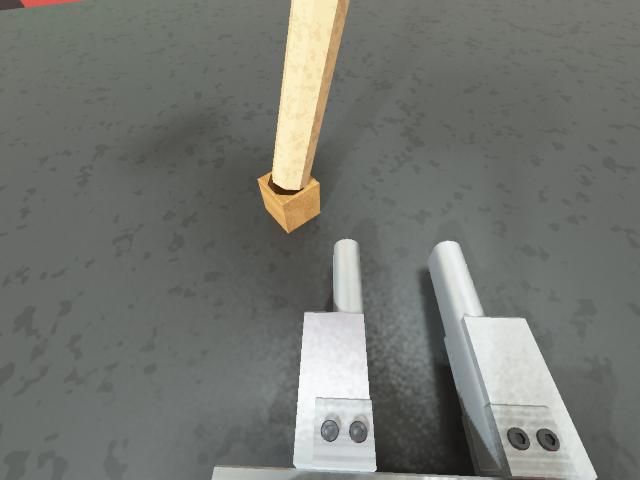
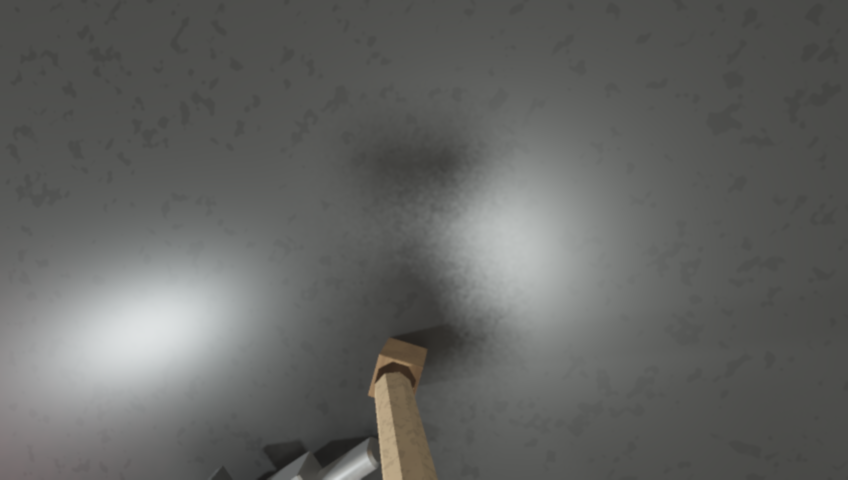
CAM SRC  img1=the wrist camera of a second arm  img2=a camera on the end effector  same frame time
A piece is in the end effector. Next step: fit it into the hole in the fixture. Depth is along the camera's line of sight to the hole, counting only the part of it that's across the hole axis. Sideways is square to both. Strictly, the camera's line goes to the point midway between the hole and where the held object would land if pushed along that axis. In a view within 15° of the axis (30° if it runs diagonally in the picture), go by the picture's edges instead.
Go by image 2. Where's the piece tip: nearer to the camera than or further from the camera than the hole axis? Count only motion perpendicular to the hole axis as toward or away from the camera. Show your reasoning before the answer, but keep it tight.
Image 2: tip at (392, 389), hole at (395, 381)
Image 1: tip at (289, 179), hole at (288, 180)
Let g be the gap along the axis, d the offset away from image 2's camera, and s the offset to the right in image 2
s ≈ 0.1 mm
In image 2 it looks 3.6 mm out along the axis: 0.47 g + 0.88 d = 3.6
In image 1 it looks 0.7 mm out along the axis: 0.72 g - 0.64 d + 0.27 s = 0.7
Solving: g = 3.1 mm, d = 2.4 mm
Answer: further
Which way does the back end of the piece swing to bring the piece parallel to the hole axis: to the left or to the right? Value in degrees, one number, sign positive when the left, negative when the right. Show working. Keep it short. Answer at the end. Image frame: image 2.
Tip at (392, 389)
50 mm back along its center line: (406, 464)
If it were straight, that would be at (366, 455)
The difference has a component of 40.8 px to the right
At about 2.71 px/mm, that's 40.8 / 2.71 = 15.1 mm
Its back end leans asin(15.1 / 50) = 18° that way, so its tip points to the left
Answer: +18
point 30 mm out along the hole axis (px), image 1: (279, 130)
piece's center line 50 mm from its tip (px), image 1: (308, 71)
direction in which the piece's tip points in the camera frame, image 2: [-0.20, -0.16, 0.97]
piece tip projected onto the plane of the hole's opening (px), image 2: (393, 386)
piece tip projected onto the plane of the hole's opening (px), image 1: (290, 183)
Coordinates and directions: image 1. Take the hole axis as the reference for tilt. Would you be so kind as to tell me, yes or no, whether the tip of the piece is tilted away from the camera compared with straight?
No
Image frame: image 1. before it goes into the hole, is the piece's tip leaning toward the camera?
yes
